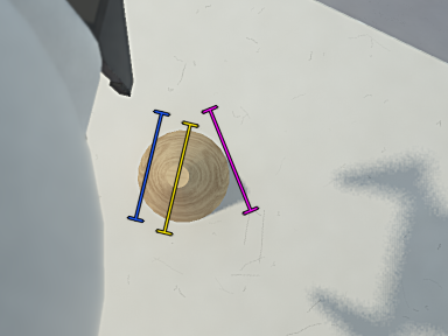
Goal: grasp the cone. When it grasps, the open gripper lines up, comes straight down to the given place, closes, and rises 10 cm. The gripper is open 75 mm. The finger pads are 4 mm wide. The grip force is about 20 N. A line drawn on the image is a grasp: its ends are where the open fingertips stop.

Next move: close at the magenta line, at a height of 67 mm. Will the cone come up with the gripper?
No.
